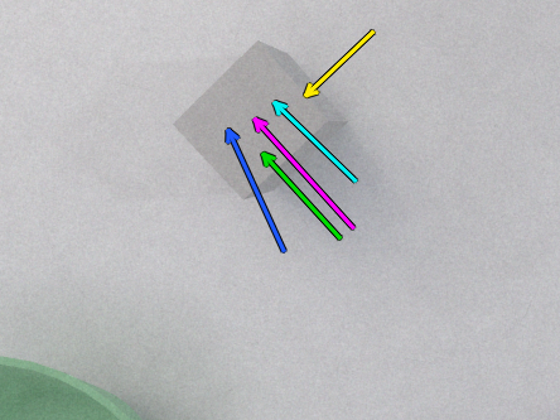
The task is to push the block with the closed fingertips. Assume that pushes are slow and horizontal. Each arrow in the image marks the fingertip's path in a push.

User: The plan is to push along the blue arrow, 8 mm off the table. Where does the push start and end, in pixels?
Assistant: From (283, 250) to (228, 130)

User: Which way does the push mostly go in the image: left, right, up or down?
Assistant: up

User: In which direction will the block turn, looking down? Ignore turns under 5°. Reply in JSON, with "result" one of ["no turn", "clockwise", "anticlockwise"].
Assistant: {"result": "clockwise"}
